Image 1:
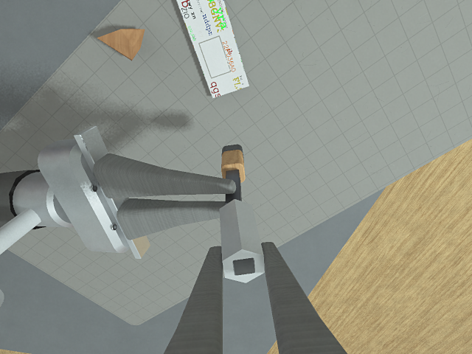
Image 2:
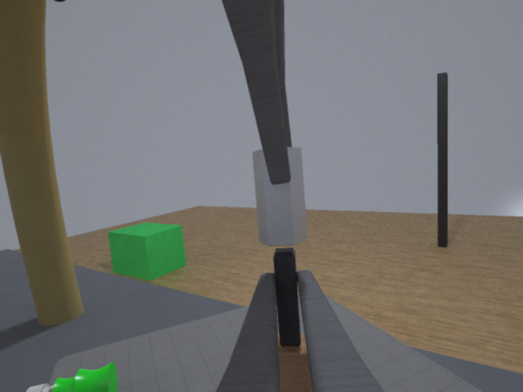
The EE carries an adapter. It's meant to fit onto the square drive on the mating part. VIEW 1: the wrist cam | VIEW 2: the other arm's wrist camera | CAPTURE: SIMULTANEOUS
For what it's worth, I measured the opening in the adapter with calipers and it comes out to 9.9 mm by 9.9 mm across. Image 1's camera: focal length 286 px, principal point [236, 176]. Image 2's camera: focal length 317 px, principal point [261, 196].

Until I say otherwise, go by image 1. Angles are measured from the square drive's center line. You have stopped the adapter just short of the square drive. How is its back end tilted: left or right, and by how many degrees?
Right, 4°
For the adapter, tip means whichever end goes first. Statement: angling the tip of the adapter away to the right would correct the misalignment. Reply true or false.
true
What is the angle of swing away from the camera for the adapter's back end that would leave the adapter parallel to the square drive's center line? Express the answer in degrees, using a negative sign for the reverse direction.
+1
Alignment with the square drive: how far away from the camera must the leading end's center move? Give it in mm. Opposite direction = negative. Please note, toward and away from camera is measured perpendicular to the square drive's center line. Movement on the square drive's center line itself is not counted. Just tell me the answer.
+0.3
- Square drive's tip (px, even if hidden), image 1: [234, 210]
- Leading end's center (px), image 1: [236, 214]
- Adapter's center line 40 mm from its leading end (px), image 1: [243, 265]
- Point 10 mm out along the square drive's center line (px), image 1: [234, 221]
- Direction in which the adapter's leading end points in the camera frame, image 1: [-0.08, -0.48, 0.87]
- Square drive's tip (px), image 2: [284, 249]
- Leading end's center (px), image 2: [283, 241]
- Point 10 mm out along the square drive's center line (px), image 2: [282, 227]
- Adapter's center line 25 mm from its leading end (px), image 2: [279, 185]
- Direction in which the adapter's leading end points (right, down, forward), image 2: [0.08, 1.00, 0.05]
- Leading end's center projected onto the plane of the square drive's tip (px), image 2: [283, 248]
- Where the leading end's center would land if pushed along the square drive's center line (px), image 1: [236, 210]
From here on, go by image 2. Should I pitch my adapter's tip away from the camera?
Yes.
